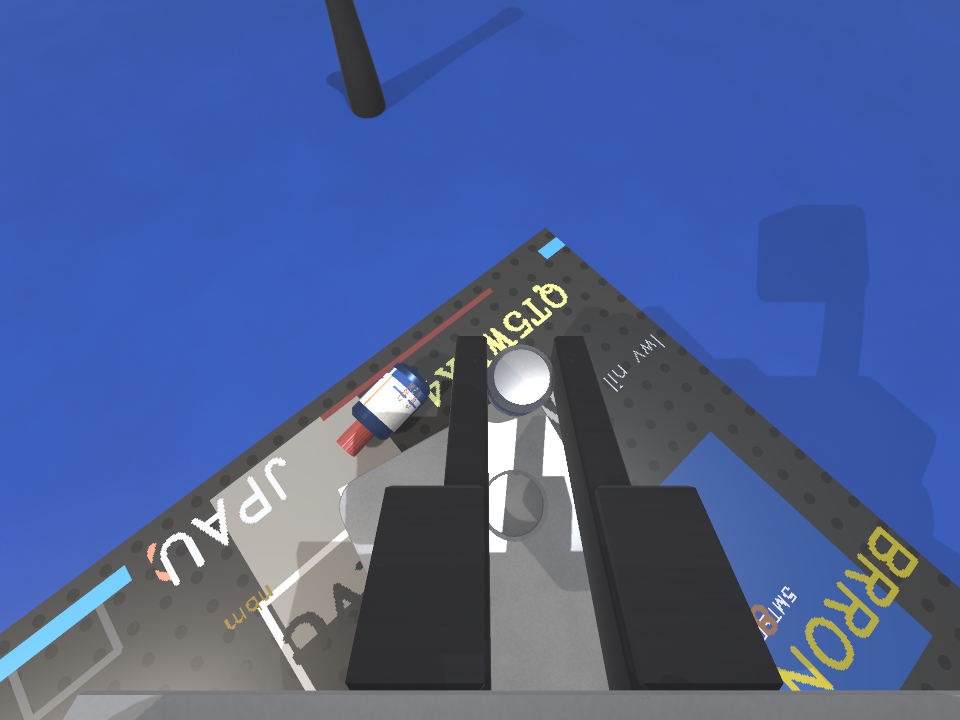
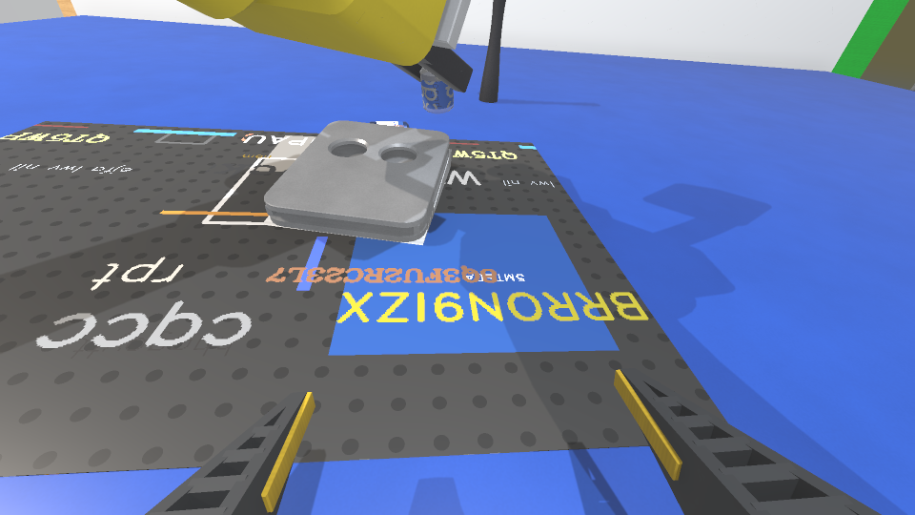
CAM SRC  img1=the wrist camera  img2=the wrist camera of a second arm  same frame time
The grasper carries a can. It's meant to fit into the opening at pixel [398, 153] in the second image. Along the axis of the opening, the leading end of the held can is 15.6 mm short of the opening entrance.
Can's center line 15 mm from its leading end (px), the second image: (437, 85)
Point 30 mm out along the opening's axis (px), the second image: (396, 104)
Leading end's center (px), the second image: (438, 108)

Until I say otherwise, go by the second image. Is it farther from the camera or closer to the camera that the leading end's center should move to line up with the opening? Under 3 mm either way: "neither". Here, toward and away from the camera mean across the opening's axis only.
Closer

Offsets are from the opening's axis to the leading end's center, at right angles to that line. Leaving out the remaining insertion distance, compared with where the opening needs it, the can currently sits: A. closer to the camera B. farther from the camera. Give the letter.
B
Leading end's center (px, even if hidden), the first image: (514, 388)
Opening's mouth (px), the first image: (514, 504)
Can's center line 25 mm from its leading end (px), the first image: (521, 377)
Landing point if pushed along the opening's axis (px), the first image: (509, 395)

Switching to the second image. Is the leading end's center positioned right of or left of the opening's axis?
Right
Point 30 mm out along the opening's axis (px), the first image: (529, 515)
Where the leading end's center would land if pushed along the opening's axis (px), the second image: (438, 131)
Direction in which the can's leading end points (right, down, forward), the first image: [0.00, 0.19, 0.98]

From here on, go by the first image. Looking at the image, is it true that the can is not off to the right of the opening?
Yes

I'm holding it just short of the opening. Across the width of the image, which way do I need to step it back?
To the right.
